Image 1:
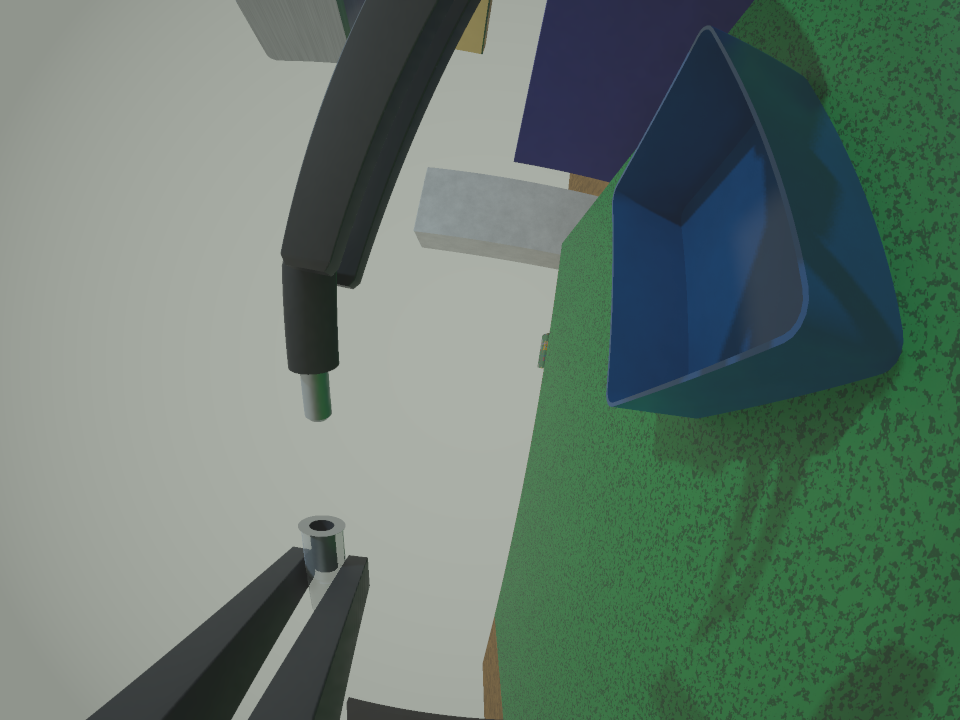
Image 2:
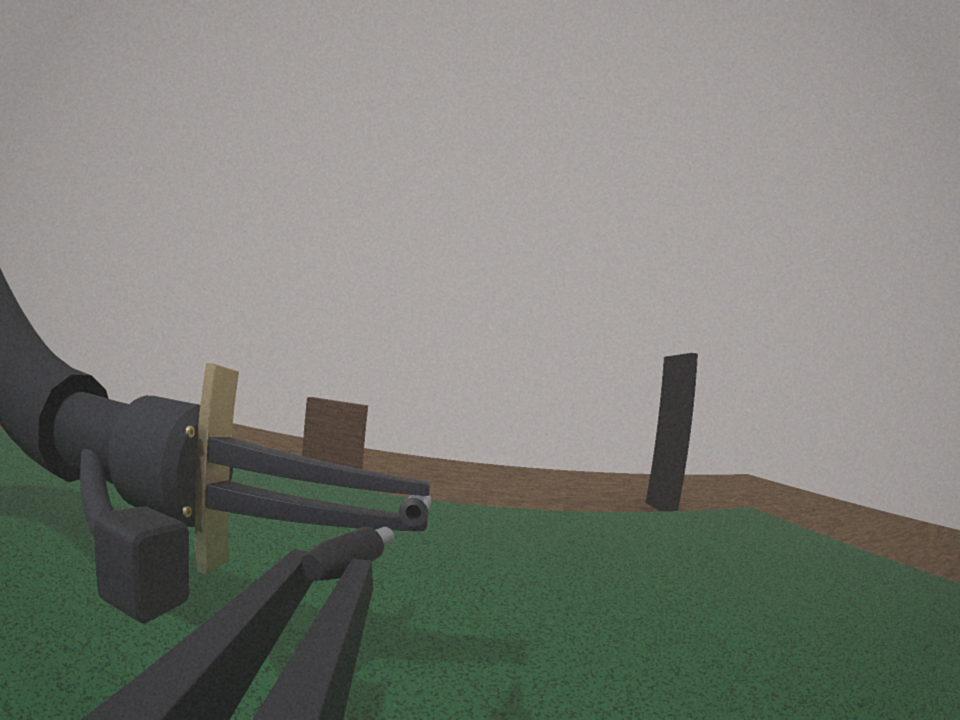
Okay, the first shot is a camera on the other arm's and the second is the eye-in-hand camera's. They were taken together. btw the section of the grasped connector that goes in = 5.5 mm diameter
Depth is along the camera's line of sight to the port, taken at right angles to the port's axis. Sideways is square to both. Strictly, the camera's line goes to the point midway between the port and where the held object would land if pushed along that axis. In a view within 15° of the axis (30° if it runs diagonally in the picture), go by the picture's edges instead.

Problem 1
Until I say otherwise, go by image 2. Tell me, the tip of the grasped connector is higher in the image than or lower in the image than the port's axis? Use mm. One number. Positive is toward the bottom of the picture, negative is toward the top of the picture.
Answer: 2.0
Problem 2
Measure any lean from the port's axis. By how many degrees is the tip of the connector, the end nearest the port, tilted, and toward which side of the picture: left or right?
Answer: 18° to the right
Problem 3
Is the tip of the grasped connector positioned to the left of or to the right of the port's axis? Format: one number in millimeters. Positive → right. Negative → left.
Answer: -4.9
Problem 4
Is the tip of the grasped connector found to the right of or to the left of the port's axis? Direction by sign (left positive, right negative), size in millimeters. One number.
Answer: 4.9
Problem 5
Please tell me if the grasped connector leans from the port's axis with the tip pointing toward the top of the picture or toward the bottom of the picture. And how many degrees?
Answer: 1° down
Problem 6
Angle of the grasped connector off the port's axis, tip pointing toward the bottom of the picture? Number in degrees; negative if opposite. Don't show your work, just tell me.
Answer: 1
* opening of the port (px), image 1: [321, 525]
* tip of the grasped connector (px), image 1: [318, 417]
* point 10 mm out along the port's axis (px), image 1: [318, 484]
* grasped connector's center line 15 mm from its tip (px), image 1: [312, 344]
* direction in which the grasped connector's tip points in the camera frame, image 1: [-0.07, 0.94, 0.34]
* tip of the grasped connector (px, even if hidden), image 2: [387, 535]
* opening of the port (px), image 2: [413, 512]
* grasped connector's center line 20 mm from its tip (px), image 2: [351, 551]
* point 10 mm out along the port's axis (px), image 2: [409, 518]
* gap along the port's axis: 26.0 mm
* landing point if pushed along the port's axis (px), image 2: [400, 516]
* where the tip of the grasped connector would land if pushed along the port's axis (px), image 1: [324, 536]
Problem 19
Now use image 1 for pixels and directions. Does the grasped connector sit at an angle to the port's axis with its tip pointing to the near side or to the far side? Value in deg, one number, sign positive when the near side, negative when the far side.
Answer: -17
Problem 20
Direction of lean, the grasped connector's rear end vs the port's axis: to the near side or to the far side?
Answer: near side
